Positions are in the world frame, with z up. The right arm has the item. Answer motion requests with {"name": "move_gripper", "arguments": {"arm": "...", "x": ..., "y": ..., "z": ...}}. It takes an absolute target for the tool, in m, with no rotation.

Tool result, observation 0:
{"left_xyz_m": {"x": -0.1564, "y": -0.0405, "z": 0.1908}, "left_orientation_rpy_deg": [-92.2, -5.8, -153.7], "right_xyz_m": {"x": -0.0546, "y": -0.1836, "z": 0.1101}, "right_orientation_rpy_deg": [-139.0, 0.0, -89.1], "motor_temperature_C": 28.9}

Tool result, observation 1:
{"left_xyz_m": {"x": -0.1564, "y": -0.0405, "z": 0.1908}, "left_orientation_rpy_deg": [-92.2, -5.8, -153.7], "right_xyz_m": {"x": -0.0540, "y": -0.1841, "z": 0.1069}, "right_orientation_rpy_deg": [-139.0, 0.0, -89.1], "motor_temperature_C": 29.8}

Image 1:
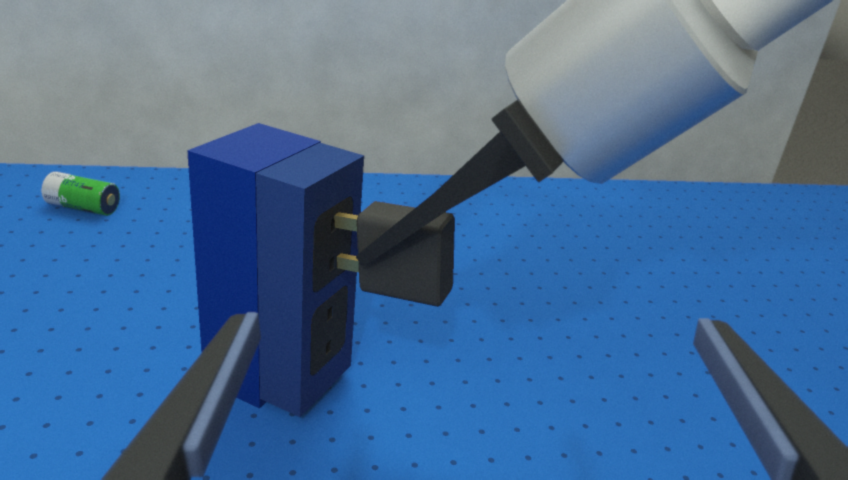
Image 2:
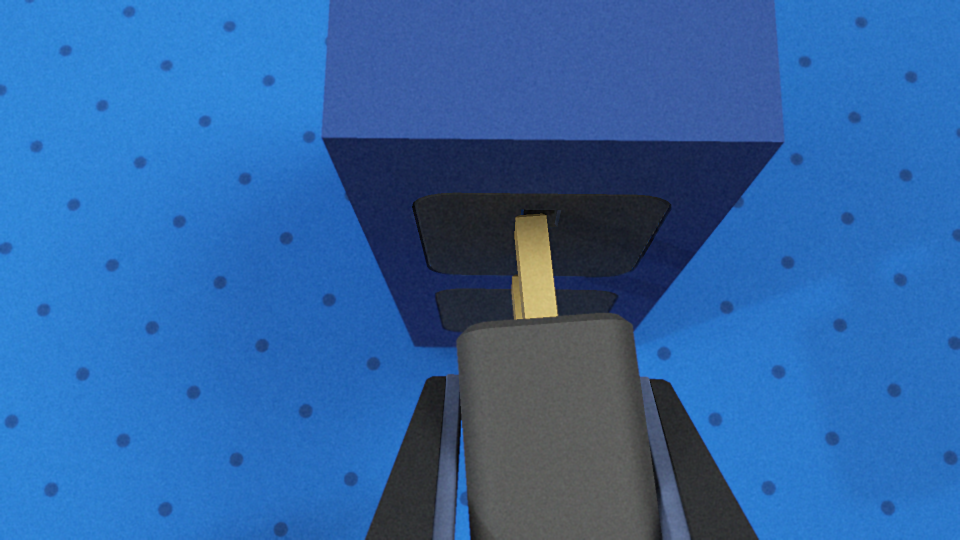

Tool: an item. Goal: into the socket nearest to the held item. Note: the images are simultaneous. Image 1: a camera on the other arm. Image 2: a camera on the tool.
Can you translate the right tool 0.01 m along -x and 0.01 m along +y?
{"name": "move_gripper", "arguments": {"arm": "right", "x": -0.0640, "y": -0.1741, "z": 0.1069}}
